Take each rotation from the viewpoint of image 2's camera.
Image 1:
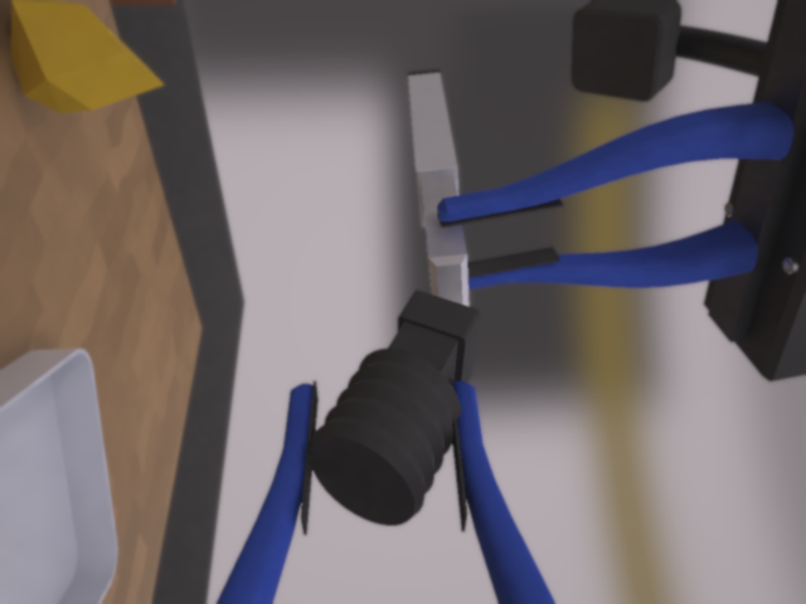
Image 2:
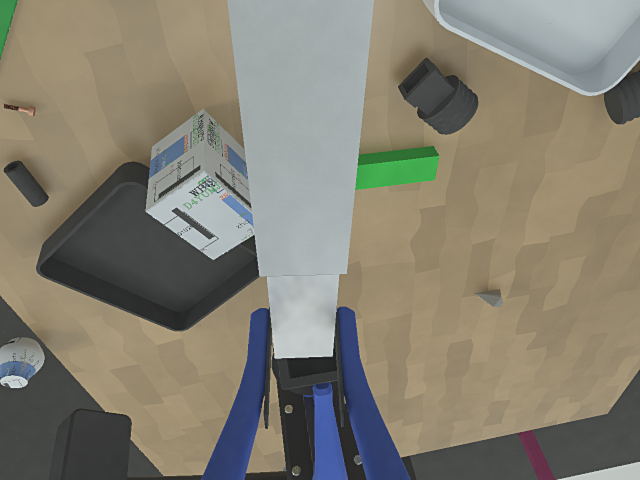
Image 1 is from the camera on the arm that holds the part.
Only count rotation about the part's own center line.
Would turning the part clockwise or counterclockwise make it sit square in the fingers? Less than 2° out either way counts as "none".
none
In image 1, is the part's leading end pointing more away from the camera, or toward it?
away
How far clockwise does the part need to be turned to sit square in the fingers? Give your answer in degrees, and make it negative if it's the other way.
-1
